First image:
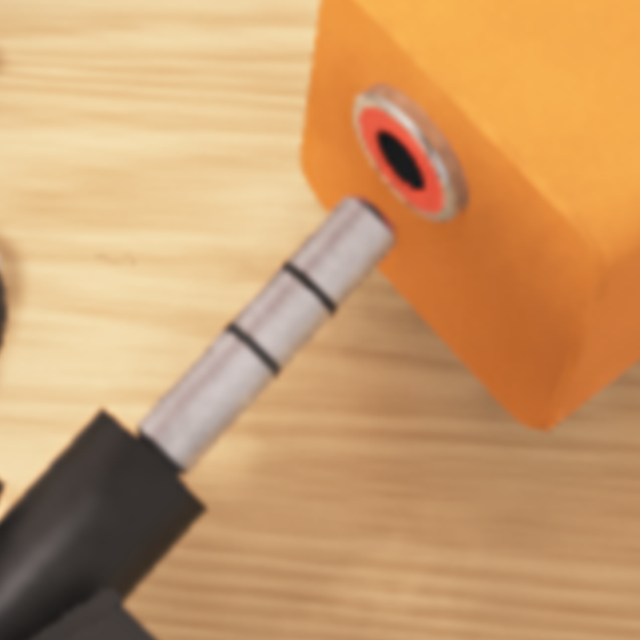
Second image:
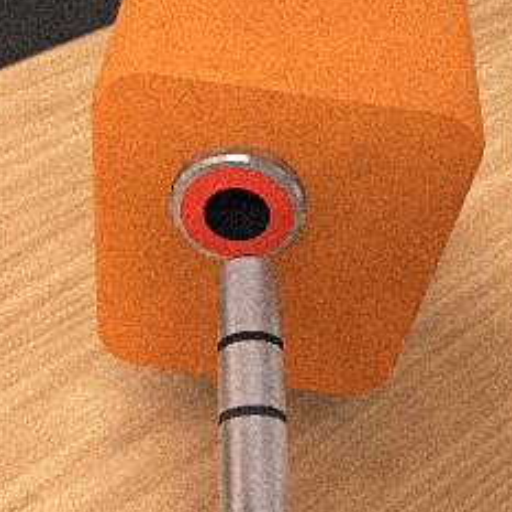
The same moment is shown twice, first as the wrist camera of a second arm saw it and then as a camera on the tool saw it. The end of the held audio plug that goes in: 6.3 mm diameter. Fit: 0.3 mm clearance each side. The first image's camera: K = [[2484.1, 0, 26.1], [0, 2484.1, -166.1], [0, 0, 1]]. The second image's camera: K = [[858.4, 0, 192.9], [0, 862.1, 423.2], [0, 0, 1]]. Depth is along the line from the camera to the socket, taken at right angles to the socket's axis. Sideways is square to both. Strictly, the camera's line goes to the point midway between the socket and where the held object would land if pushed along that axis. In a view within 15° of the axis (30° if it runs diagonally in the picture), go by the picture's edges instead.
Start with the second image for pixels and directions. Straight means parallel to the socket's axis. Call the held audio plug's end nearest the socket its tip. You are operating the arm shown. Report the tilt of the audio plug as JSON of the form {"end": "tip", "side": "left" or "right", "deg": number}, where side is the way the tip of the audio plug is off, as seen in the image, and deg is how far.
{"end": "tip", "side": "left", "deg": 7}
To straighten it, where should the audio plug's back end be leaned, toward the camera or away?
It should be leaned toward the camera.
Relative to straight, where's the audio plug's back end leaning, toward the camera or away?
It's leaning away from the camera.
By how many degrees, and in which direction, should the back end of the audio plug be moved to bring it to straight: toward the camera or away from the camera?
13°, toward the camera
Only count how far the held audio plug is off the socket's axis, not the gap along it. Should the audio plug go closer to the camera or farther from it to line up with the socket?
Closer
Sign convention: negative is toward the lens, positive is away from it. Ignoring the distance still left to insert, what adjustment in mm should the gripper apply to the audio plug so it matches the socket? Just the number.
-2.8
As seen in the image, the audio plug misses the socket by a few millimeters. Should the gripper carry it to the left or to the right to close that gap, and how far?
To the left, 1.8 mm
